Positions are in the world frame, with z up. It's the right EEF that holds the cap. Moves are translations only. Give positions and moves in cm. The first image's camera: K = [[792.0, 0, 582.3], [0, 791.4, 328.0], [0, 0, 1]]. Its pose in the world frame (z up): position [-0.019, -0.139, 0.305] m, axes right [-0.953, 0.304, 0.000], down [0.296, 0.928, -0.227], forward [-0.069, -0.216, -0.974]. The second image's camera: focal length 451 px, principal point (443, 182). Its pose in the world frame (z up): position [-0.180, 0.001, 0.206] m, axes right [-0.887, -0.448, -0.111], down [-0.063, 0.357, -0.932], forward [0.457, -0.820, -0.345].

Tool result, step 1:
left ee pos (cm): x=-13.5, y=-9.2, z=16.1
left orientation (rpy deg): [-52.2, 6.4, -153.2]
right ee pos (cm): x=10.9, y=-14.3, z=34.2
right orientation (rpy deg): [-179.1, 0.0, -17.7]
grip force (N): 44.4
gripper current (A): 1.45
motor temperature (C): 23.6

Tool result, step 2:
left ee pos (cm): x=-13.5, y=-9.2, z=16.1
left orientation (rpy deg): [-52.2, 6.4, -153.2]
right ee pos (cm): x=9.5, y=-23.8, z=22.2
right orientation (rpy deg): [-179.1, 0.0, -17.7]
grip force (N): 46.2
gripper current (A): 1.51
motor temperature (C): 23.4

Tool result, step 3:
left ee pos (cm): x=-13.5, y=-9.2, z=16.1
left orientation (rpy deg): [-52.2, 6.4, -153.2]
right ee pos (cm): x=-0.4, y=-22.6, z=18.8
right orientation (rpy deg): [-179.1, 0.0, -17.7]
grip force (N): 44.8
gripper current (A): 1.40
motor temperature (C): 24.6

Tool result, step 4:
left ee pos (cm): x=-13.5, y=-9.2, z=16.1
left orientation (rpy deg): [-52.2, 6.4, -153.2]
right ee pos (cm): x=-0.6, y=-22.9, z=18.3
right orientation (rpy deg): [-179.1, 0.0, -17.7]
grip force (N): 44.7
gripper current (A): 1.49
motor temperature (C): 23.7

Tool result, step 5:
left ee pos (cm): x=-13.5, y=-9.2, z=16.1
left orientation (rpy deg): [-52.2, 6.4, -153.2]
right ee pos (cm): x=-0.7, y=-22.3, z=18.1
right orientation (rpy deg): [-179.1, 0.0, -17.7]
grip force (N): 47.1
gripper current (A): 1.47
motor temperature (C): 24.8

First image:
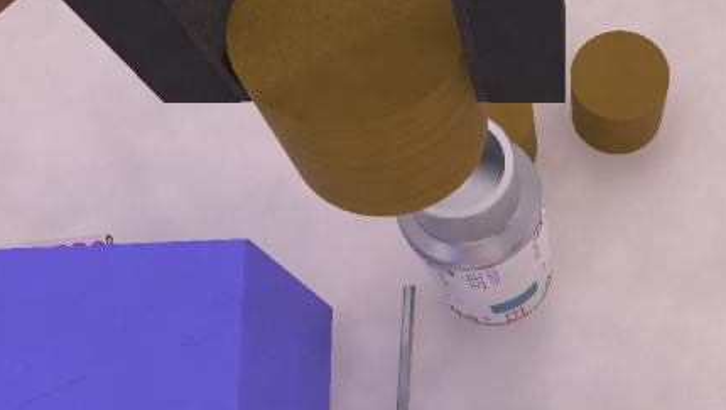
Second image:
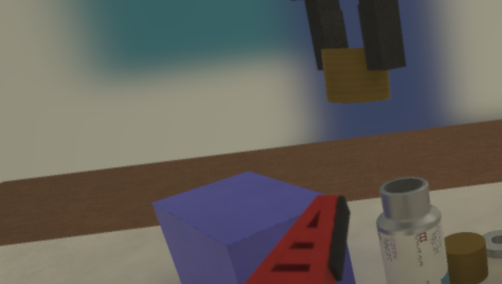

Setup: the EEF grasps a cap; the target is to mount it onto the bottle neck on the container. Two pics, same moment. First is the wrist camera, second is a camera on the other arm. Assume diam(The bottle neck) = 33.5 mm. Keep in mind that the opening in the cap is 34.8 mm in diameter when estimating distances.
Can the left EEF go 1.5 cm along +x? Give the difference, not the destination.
x=1.5, y=0.0, z=0.0
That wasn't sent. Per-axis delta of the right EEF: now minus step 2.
x=-10.2, y=1.5, z=-4.1
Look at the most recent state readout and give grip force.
47.1 N
